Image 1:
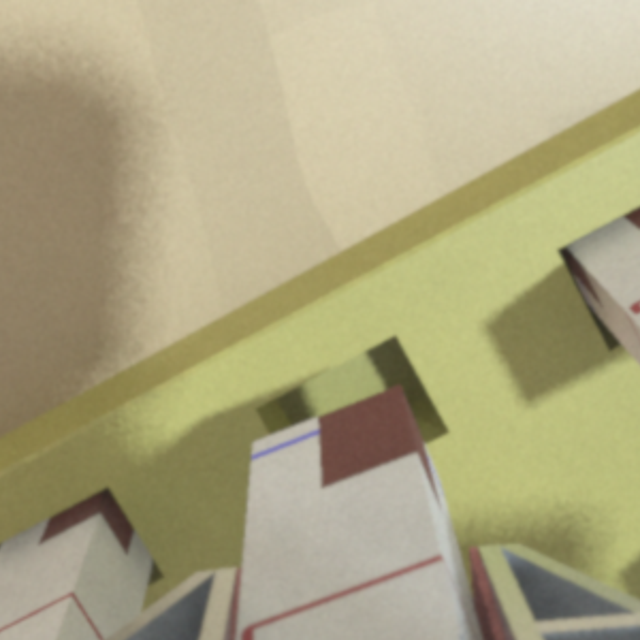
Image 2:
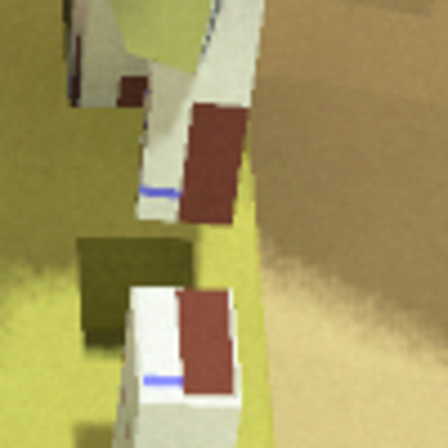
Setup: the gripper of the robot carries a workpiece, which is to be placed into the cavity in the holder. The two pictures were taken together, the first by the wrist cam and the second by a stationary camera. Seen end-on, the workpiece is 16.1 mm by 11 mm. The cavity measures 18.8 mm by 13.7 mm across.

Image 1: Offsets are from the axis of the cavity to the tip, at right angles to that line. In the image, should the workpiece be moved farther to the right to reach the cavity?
Yes
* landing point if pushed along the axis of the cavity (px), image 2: (170, 301)
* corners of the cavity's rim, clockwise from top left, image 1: (255, 409), (395, 334), (450, 432), (310, 503)
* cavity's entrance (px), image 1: (352, 420)
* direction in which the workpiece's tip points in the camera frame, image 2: [-0.03, 0.66, 0.75]
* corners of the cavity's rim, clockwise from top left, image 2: (76, 237), (191, 238), (200, 362), (83, 361)
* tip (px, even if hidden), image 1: (346, 458)
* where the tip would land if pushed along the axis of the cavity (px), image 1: (339, 392)
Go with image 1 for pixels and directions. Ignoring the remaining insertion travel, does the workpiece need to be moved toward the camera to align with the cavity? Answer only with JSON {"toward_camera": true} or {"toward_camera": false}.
{"toward_camera": false}
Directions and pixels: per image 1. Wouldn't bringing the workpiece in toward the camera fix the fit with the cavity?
No
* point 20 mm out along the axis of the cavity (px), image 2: (151, 189)
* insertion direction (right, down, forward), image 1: [0.07, -0.29, 0.95]
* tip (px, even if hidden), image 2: (187, 172)
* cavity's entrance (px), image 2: (137, 299)
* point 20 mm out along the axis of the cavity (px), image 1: (359, 479)
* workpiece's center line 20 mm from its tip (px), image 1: (353, 533)
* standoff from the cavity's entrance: 23 mm
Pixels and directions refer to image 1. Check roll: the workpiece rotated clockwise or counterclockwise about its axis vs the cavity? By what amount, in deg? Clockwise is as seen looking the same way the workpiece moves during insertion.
6 degrees clockwise
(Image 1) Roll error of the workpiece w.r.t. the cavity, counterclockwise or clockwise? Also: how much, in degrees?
6 degrees clockwise
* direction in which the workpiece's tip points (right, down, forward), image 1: [0.07, -0.29, 0.95]
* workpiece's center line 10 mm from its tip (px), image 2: (194, 115)
